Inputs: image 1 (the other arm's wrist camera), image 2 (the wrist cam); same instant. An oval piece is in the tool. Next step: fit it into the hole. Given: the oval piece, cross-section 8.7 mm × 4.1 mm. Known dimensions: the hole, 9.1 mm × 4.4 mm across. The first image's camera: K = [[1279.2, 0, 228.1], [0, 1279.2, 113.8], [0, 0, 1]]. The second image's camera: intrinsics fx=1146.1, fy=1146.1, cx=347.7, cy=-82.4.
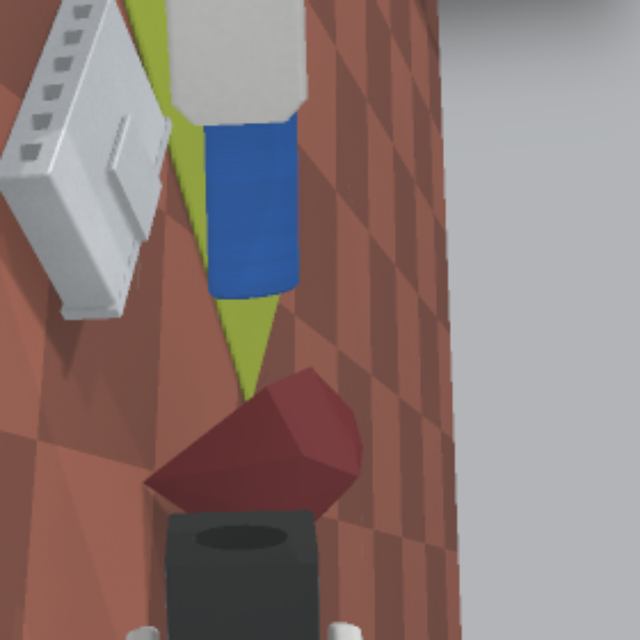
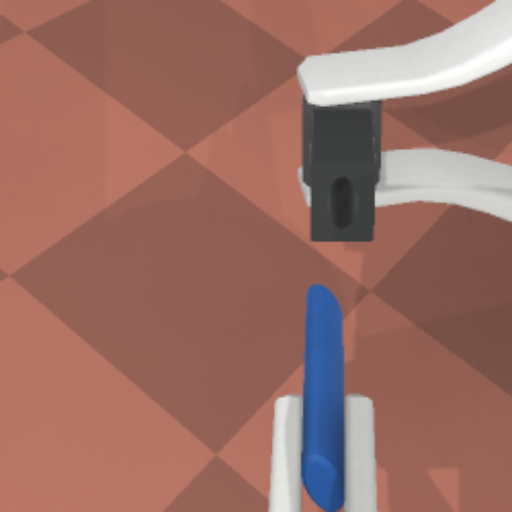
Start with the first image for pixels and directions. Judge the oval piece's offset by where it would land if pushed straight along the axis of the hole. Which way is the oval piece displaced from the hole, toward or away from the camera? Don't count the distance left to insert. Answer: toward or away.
away

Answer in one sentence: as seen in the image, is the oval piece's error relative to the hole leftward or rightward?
Its error is rightward.

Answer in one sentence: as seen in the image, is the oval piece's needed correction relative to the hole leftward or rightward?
Its needed correction is leftward.

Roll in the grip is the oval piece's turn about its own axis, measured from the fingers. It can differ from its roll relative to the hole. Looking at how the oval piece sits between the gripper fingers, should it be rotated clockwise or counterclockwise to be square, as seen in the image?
Clockwise

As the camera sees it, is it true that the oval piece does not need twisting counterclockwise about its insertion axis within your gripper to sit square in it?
Yes

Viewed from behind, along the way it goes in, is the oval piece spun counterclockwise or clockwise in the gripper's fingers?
counterclockwise

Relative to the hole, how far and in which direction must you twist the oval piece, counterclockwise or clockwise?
Twist it 18° clockwise.

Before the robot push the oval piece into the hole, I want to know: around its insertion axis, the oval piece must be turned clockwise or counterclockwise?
Clockwise
